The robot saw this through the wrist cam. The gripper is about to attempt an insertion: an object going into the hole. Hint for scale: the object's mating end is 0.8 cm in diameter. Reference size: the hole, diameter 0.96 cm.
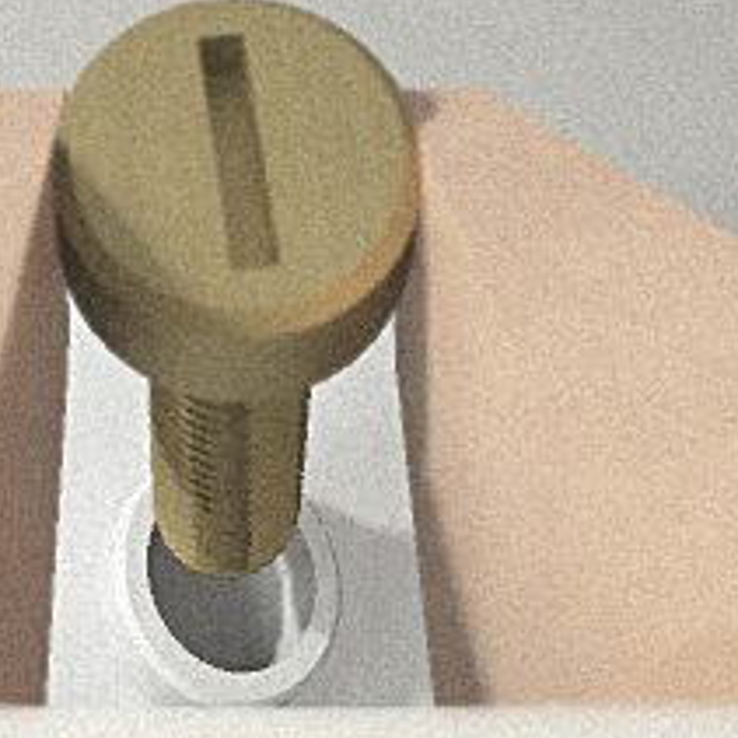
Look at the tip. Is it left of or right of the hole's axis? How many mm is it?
Left, 1.3 mm

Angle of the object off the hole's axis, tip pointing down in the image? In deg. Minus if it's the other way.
+0.7

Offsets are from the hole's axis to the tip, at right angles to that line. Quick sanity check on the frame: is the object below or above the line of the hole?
Above

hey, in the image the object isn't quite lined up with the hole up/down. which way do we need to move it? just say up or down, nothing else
down

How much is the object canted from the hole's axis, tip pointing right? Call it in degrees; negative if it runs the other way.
+19.9

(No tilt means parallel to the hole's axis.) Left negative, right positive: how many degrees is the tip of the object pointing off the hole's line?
19.9°
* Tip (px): (226, 502)
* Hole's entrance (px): (232, 571)
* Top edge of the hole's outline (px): (230, 477)
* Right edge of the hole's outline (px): (315, 582)
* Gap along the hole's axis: 2.6 mm
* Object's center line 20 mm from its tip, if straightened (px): (378, 346)
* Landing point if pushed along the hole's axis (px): (209, 520)
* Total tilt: 19.9 degrees
